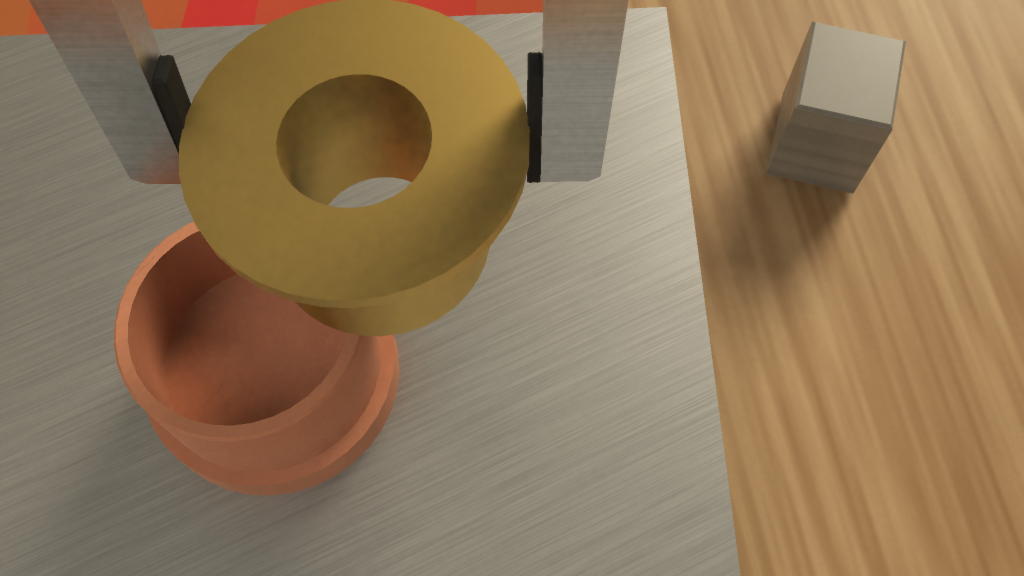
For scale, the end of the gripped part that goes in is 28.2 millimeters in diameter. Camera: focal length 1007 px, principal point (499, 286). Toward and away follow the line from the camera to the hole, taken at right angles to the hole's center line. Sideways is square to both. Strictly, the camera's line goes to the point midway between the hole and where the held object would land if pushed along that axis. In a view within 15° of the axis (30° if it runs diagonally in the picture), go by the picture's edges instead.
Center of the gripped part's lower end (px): (381, 234)
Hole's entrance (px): (239, 317)
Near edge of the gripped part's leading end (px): (427, 324)
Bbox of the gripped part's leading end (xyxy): [273, 141, 490, 335]
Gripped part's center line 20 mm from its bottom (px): (358, 152)
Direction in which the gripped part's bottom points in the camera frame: [0.02, 0.40, 0.91]
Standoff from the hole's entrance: 8 mm
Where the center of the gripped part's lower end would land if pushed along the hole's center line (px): (389, 260)
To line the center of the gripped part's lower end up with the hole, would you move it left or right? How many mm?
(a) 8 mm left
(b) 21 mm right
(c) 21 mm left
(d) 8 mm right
c
